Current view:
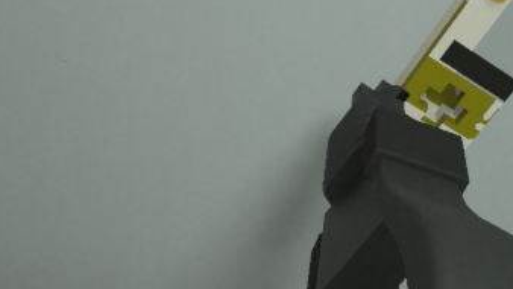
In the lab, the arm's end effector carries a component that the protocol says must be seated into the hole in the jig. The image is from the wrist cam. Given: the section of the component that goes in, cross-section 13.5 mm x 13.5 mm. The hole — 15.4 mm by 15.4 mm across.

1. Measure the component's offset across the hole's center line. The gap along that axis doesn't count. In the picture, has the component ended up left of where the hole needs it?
Yes
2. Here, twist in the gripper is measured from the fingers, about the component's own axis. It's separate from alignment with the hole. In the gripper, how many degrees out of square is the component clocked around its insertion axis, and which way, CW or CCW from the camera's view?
14° CW
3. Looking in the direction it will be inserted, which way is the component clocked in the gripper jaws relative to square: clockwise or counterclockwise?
Clockwise
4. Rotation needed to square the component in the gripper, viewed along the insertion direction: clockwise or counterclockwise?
Counterclockwise
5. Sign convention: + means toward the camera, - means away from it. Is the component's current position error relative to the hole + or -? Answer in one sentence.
The error is +.
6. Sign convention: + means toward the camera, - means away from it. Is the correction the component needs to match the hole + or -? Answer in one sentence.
The correction is -.
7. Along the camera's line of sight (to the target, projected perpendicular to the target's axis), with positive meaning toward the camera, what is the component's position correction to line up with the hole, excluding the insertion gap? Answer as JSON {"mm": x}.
{"mm": -11.3}
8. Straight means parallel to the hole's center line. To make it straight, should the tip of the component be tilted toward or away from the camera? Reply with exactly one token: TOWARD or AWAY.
TOWARD
